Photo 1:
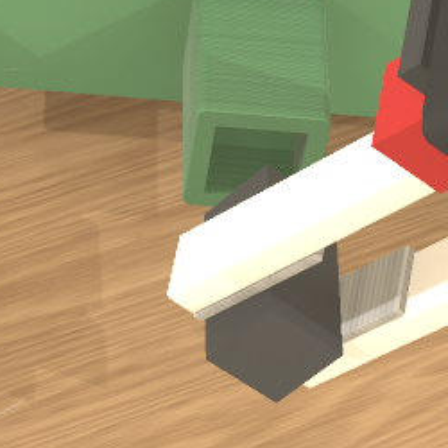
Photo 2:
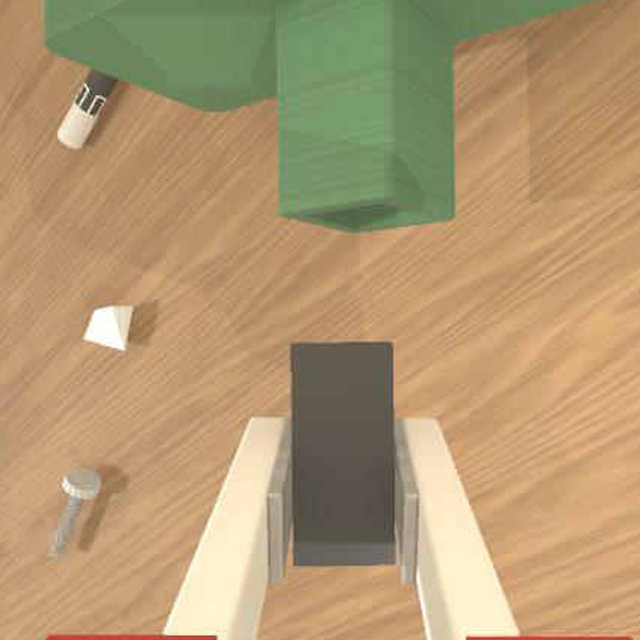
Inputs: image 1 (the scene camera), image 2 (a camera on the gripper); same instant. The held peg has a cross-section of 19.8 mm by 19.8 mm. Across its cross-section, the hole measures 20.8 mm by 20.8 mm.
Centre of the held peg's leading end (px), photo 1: (269, 211)
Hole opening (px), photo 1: (255, 163)
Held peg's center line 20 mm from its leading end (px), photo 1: (271, 277)
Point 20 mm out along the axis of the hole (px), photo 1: (257, 225)
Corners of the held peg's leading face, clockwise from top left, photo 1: (204, 214), (267, 164), (335, 209), (271, 257)
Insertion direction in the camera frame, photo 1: [0.09, -0.69, 0.72]
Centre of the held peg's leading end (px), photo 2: (342, 342)
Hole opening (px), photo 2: (368, 217)
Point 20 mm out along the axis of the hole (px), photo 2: (370, 306)
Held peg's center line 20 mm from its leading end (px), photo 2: (343, 438)
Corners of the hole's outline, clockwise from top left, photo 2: (303, 216), (384, 203), (431, 219), (356, 229)
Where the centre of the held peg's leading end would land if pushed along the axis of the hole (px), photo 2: (340, 208)
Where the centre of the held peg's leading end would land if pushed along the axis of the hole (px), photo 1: (266, 124)
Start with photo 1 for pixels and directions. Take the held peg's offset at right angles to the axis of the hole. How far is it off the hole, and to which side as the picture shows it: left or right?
2.7 mm to the right
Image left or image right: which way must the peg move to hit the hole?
Image left
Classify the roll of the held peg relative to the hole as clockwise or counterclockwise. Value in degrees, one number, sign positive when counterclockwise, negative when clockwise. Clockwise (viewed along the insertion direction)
-35
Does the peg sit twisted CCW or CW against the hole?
It sits twisted 35° CW.
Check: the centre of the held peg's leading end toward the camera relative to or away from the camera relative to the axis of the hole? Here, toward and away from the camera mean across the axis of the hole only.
Toward
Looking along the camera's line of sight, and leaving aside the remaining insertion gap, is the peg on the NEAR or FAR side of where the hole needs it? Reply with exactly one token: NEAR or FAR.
NEAR
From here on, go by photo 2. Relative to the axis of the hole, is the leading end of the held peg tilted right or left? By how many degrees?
0°
